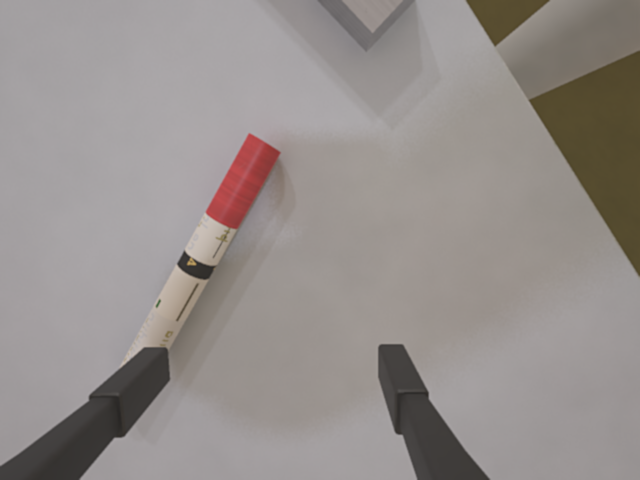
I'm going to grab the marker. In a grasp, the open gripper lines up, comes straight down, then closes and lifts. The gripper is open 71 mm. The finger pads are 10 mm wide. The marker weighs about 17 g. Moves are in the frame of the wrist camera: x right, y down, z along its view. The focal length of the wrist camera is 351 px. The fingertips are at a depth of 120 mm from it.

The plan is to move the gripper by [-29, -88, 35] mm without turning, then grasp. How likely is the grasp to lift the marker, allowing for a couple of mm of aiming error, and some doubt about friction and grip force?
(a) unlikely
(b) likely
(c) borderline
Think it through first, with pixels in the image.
Open fingertips: [138, 136] and [298, 133]
Their height above the table: 9 mm
Way in: clear.
The fingers overlap it by 8 mm from their tips.
They meet a corner or a slope.
That's too steep for friction to hold.
Answer: a
